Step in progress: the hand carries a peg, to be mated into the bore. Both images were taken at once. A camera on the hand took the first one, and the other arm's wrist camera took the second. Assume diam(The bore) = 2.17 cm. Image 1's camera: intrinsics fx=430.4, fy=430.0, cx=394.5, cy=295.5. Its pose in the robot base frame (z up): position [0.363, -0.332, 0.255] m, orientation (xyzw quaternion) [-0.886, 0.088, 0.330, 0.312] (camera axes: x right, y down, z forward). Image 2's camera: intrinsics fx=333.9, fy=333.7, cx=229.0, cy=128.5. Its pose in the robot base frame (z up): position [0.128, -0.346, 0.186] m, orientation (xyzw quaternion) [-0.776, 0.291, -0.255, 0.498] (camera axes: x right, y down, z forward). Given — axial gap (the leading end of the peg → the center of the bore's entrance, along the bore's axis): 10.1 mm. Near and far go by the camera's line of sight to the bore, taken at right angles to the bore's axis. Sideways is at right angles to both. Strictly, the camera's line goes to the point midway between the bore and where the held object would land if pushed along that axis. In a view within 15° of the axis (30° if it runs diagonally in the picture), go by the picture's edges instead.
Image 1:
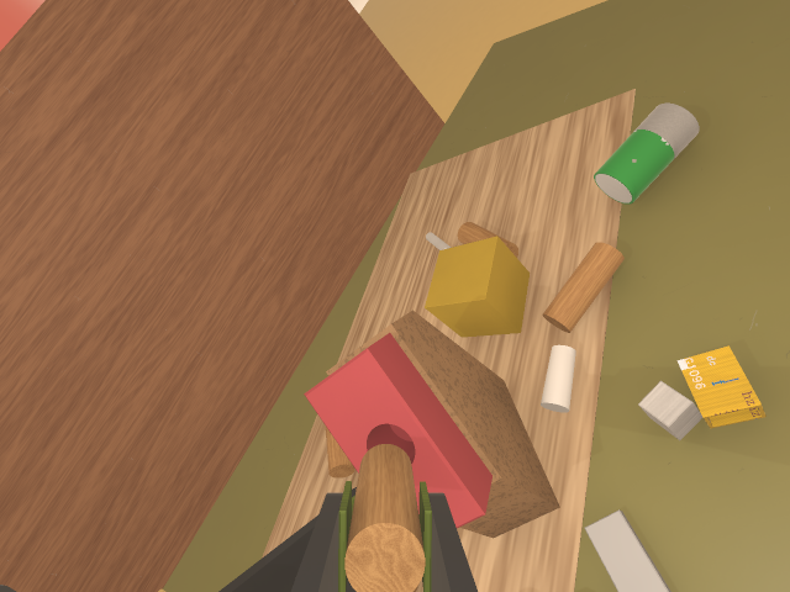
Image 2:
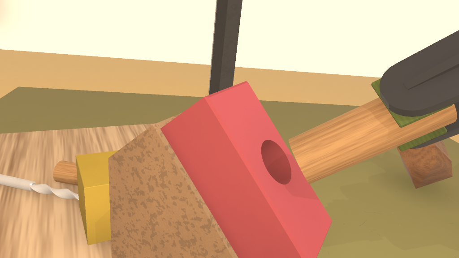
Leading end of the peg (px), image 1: [385, 469]
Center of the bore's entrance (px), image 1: [390, 448]
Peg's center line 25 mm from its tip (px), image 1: [385, 499]
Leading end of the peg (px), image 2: [299, 161]
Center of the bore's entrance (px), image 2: [276, 161]
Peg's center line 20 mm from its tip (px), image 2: [343, 141]
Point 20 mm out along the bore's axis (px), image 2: [314, 143]
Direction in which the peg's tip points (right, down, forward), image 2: [-0.87, 0.43, 0.22]
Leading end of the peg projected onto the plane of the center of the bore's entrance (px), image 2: [280, 170]
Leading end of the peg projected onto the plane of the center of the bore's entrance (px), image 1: [393, 457]

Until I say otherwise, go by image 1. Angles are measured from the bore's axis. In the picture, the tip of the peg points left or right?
left

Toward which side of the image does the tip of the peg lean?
Left

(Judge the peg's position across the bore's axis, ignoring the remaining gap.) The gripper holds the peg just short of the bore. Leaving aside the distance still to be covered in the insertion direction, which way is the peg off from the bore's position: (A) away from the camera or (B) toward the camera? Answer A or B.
A

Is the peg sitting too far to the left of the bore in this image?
No

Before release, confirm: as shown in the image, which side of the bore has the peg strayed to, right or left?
Right

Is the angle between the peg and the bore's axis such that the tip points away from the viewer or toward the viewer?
Away
